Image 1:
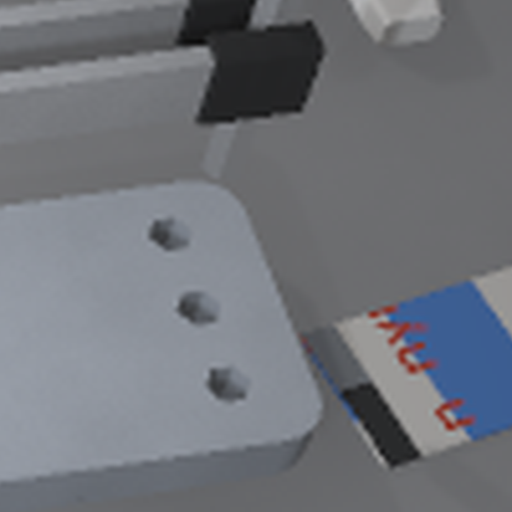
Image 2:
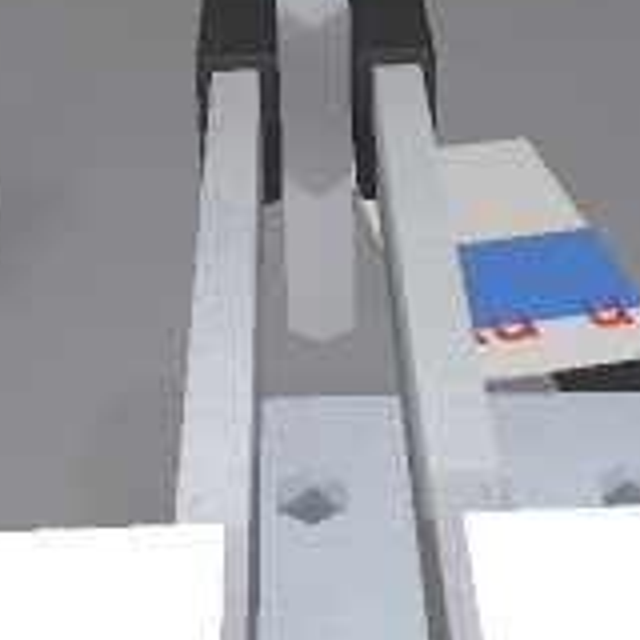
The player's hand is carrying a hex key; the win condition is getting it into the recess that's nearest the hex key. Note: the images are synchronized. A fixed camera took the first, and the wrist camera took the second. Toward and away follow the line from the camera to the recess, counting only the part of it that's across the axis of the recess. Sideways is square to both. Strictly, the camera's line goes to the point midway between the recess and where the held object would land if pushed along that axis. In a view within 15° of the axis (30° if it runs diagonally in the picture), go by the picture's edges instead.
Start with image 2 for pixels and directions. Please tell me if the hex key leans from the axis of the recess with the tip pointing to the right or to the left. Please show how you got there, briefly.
Tip at (321, 321)
30 mm back along its center line: (315, 95)
If it were straight, that would be at (323, 94)
The difference has a component of 7.9 px to the left
At about 9.11 px/mm, that's 7.9 / 9.11 = 0.9 mm
Its upper end leans asin(0.9 / 30) = 2° that way, so its tip points to the right
Answer: right

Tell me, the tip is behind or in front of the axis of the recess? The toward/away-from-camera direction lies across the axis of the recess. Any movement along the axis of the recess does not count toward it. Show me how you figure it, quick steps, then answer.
Image 2: tip at (321, 321), recess at (311, 495)
Image 1: tip at (221, 167), recess at (170, 234)
Let g be the gap along the axis, d the offset away from image 2's camera, and s the offset to the right in image 2
s ≈ 1.1 mm
In image 2 it looks 18.8 mm out along the axis: 0.73 g + 0.69 d = 18.8
In image 1 it looks 4.9 mm across the axis (right is positive): 0.86 d + 0.52 s = 4.9
Solving: g = 21.0 mm, d = 5.0 mm
Answer: behind

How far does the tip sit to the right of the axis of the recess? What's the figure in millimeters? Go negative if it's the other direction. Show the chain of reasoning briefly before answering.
Tip at (321, 321), recess at (311, 495)
Gap along the axis ≈ 21.0 mm
Pushed straight in, it lands at (320, 464)
Its miss has a component of 9.4 px to the right
Scale that way ≈ 8.3 px/mm
Offset = 9.4 / 8.3 = 1.1 mm
Answer: 1.1

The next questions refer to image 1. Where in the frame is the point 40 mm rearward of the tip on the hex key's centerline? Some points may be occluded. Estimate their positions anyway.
(273, 18)

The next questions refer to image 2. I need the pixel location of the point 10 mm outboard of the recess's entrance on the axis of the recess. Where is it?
(311, 427)

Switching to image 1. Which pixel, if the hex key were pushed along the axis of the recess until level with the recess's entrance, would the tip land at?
(195, 235)
